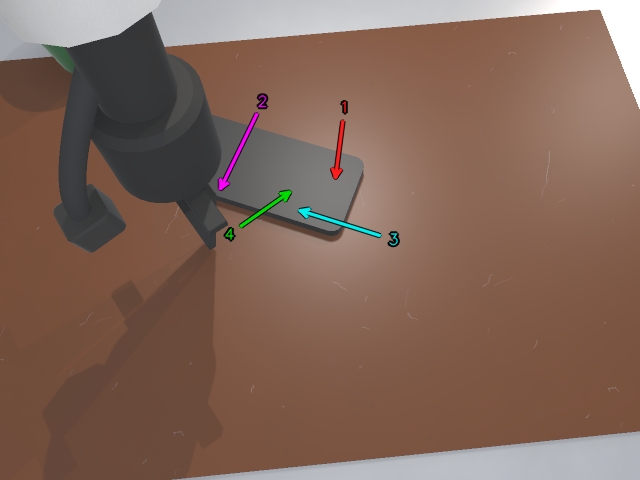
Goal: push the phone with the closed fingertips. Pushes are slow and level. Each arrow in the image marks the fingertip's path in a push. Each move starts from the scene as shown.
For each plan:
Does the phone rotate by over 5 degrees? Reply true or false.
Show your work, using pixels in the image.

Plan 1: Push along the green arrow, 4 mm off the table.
Center of mass: [267, 172]
Path: [241, 226] to [289, 192]
Looking along the push, its line passes 27 mm right of the center of mass.
Pushing on the right turns it counterclockwise.
Answer: true

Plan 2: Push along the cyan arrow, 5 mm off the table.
Center of mass: [267, 172]
Path: [379, 235] to [300, 210]
Looking along the push, its line passes 25 mm left of the center of mass.
Pushing on the left turns it clockwise.
Answer: true

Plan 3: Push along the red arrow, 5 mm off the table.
Center of mass: [267, 172]
Path: [342, 121] to [335, 177]
Looking along the push, its line passes 58 mm left of the center of mass.
Pushing on the left turns it clockwise.
Answer: true
